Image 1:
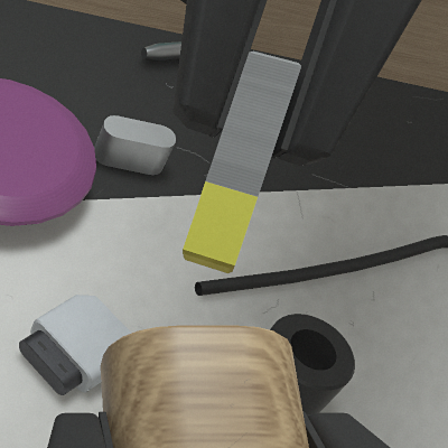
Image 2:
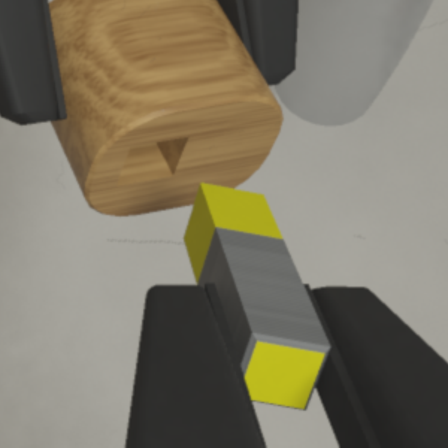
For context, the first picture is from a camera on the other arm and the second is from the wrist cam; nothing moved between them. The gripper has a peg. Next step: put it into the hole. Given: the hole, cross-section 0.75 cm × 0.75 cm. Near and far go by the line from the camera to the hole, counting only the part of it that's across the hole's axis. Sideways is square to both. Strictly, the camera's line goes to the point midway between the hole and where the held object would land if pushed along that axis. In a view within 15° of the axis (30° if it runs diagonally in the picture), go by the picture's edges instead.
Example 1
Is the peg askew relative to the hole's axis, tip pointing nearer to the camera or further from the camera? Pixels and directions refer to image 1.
Further
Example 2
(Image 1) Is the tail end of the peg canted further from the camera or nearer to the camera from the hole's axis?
Nearer
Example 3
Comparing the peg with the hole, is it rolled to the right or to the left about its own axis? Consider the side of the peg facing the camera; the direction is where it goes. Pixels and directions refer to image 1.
Left
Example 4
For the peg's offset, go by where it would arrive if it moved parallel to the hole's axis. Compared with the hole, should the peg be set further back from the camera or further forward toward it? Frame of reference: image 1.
Further back
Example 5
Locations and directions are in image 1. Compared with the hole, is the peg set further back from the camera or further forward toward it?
Further forward
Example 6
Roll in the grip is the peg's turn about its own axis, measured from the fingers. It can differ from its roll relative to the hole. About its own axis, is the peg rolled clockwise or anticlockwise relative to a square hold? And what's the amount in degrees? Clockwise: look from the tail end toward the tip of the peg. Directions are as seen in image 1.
11 degrees clockwise
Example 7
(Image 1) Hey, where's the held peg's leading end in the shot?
(206, 264)
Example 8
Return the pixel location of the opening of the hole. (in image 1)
(229, 354)
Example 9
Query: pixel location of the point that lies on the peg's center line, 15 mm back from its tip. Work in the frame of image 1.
(241, 161)
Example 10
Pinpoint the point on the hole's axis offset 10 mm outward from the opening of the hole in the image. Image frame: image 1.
(220, 288)
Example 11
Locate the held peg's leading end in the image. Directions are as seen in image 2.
(222, 214)
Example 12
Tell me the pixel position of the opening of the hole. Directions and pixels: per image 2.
(152, 161)
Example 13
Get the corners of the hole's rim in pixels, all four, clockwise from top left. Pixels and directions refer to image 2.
(130, 146), (188, 136), (173, 176), (116, 186)
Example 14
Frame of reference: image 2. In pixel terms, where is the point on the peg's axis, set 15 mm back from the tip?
(248, 287)
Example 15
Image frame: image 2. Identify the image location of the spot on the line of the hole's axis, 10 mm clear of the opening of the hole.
(186, 229)
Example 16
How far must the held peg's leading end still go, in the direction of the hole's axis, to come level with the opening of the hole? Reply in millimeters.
12 mm
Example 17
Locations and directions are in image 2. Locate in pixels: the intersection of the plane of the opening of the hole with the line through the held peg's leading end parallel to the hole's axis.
(180, 135)
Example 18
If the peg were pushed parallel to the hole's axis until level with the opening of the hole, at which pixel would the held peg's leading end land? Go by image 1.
(216, 340)
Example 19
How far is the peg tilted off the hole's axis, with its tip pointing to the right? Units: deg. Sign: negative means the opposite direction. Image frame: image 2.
5
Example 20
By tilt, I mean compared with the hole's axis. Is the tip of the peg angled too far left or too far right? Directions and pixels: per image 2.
Too far right
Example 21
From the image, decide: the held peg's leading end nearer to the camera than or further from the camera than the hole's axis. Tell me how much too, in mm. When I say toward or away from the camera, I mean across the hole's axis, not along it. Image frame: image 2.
2 mm nearer
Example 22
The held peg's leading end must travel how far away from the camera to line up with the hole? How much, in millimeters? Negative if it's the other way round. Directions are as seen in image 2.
2
